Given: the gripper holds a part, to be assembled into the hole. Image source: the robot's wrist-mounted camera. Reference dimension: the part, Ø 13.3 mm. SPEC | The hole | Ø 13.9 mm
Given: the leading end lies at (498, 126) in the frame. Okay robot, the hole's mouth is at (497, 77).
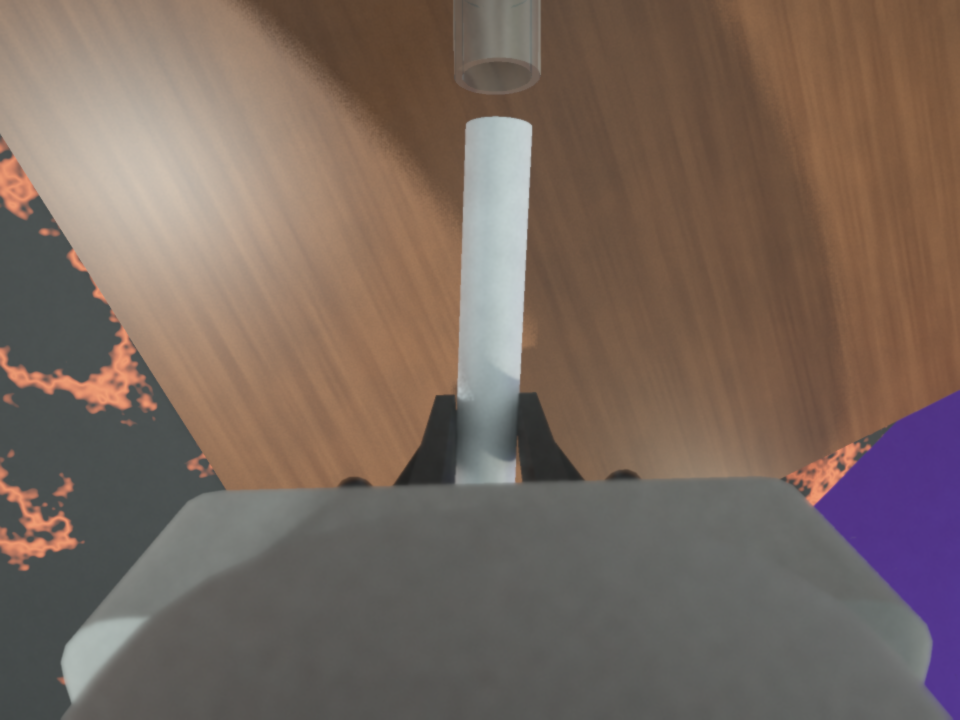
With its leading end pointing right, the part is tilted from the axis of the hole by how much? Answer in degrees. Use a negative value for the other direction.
2.5

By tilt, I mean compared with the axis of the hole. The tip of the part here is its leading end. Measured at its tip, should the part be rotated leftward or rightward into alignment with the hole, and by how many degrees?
Leftward, 2.5°

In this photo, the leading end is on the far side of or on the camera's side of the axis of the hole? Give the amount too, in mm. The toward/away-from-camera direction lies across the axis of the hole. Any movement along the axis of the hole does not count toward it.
0 mm

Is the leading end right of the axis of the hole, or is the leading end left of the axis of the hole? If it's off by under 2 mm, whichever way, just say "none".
none

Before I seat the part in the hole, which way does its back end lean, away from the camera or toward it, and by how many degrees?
Away from the camera, by 3.2 degrees.

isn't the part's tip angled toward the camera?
yes

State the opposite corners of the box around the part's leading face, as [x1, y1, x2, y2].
[465, 116, 532, 135]

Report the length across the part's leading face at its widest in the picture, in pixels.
66 px

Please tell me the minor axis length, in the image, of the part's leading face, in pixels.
19 px

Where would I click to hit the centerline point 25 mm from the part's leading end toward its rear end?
(493, 252)

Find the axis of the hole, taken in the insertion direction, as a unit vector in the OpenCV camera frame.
[-0.01, -1.00, -0.08]

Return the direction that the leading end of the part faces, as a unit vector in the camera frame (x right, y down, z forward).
[0.04, -0.99, -0.14]

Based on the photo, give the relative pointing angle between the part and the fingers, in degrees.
77.7°

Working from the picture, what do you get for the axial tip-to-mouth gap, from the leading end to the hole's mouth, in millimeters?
9 mm

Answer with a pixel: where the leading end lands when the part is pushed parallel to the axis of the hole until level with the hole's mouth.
(498, 77)

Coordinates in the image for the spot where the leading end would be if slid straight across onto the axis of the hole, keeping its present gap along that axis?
(497, 126)
